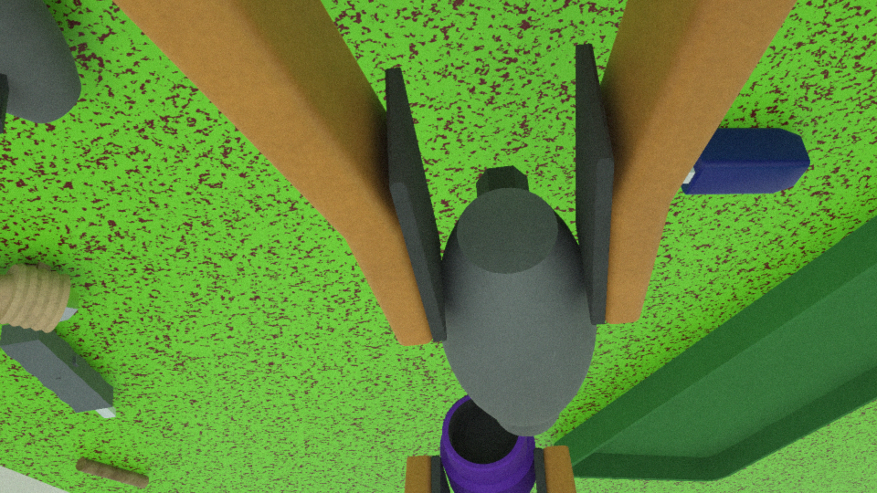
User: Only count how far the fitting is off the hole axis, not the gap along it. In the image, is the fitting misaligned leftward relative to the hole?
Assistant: No
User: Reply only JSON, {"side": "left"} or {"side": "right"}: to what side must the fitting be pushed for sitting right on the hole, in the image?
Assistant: {"side": "left"}
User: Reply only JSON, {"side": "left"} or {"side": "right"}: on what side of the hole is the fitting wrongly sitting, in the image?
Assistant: {"side": "right"}
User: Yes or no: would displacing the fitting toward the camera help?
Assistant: Yes
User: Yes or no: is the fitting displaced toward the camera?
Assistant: No
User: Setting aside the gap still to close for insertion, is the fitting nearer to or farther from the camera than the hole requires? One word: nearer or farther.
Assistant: farther
